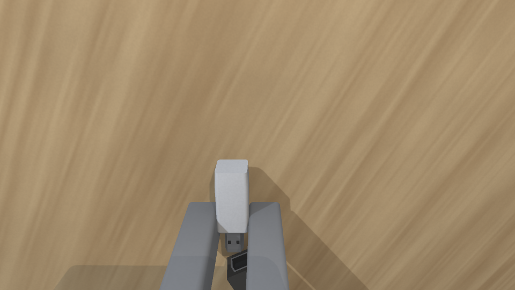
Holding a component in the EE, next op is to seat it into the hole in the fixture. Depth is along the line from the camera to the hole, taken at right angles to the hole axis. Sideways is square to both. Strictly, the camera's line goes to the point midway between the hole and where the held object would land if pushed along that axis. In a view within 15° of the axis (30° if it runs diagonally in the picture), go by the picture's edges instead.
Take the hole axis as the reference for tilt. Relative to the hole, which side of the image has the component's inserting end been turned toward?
Left

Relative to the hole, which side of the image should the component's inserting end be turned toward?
Right

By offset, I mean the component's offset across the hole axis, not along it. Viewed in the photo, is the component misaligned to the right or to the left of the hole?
Right

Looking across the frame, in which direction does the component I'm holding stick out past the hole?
To the right.
